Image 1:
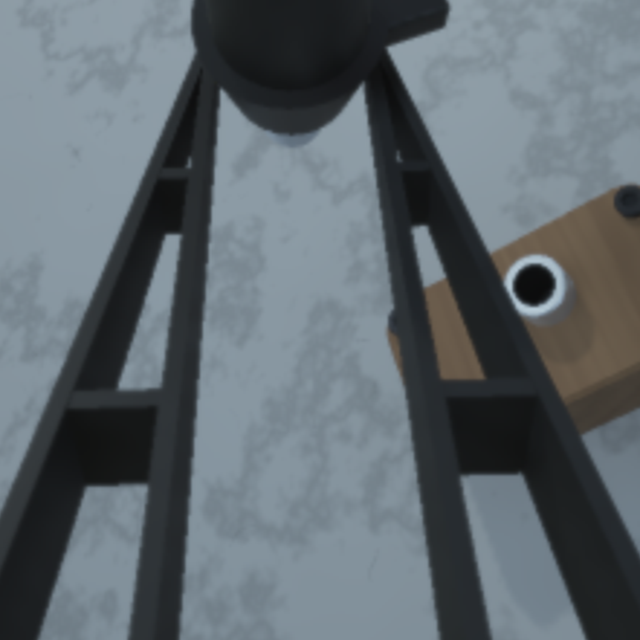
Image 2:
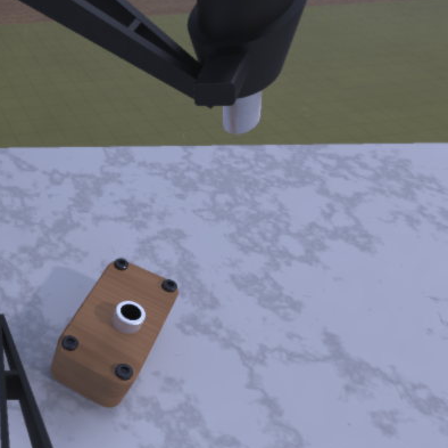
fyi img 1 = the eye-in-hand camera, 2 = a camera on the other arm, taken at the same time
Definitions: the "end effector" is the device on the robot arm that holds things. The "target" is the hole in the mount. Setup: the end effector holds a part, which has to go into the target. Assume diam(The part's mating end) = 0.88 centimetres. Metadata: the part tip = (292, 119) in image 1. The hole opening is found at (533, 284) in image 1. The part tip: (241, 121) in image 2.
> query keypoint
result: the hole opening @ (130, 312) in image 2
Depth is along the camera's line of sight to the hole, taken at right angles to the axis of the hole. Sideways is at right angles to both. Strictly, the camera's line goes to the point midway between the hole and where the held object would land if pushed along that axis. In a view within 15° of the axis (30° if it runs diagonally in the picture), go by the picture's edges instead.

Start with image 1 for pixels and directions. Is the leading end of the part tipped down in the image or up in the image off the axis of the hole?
Up

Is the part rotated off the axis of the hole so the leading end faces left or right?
Left

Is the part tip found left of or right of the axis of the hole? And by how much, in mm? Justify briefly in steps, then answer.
Leading end at (292, 119), hole at (533, 284)
Gap along the axis ≈ 80.2 mm
Pushed straight in, it lands at (490, 289)
Its miss has a component of 44.1 px left
Scale that way ≈ 4.77 px/mm
Offset = 44.1 / 4.77 = 9.2 mm
Answer: Left, 9.2 mm
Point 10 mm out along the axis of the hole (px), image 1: (517, 268)
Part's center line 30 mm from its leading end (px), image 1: (289, 27)
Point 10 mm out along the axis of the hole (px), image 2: (138, 297)
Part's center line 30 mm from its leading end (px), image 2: (244, 18)
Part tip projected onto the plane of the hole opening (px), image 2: (145, 302)

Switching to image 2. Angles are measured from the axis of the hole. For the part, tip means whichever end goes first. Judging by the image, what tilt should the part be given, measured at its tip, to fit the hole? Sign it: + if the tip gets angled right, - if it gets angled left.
-19°

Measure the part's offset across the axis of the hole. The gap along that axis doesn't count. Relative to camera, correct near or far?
Near

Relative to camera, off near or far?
Far
